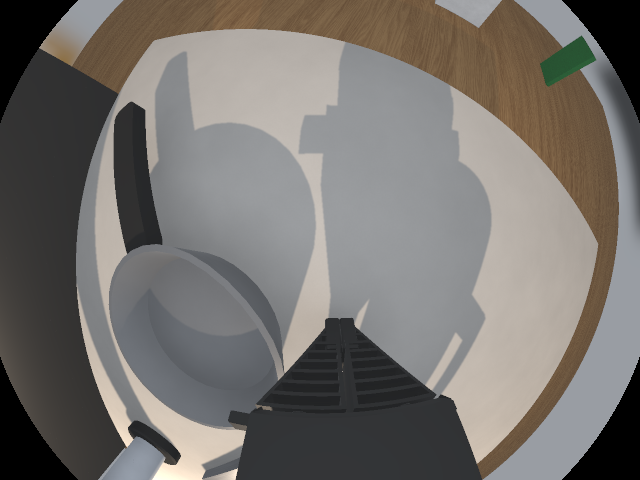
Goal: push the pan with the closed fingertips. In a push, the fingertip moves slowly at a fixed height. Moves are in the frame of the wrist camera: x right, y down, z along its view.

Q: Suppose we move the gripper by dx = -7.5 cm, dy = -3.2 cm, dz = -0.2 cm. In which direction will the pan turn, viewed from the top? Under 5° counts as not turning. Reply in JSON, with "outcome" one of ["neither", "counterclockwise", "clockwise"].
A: {"outcome": "counterclockwise"}
